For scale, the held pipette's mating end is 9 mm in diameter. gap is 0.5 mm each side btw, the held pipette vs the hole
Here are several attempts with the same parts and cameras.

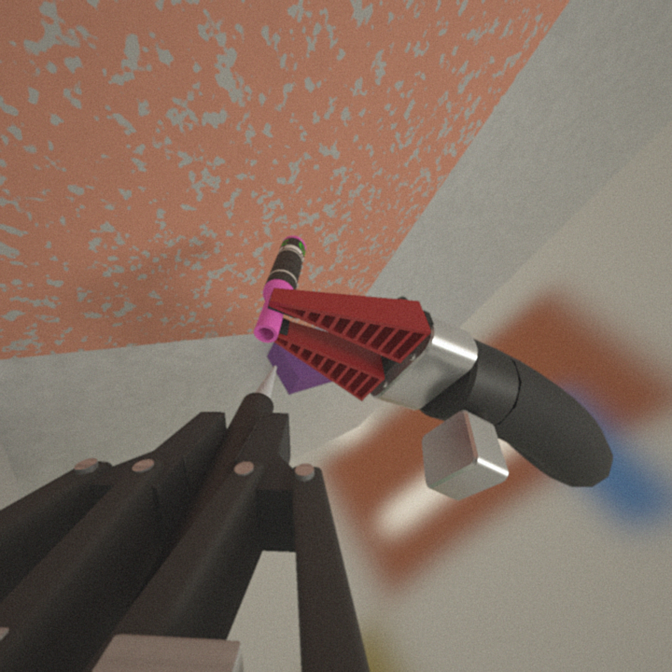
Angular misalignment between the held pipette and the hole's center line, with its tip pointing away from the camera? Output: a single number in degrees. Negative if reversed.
19
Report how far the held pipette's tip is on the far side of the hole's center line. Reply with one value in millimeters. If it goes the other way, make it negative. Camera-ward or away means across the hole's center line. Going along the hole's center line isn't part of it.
1
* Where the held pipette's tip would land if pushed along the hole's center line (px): (281, 340)

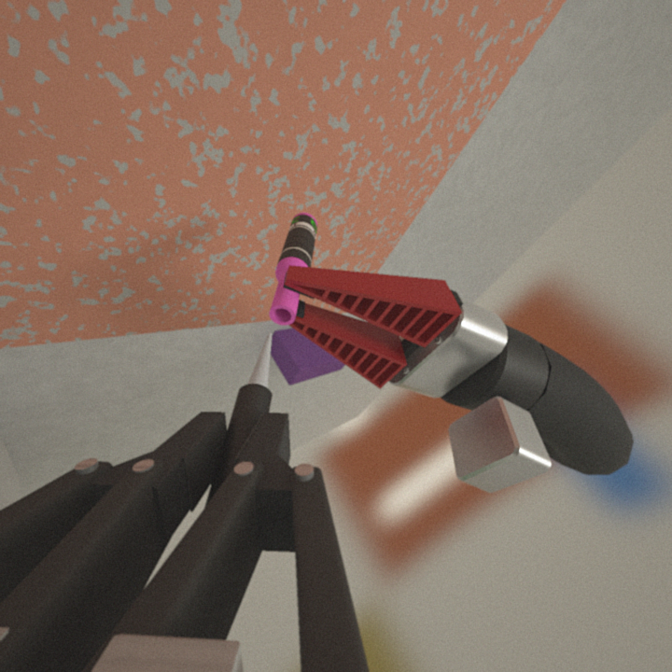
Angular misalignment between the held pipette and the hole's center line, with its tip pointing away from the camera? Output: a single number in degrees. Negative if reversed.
-2
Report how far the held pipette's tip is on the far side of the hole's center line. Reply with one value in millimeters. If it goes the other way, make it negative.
2
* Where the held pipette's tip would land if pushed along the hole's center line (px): (275, 316)
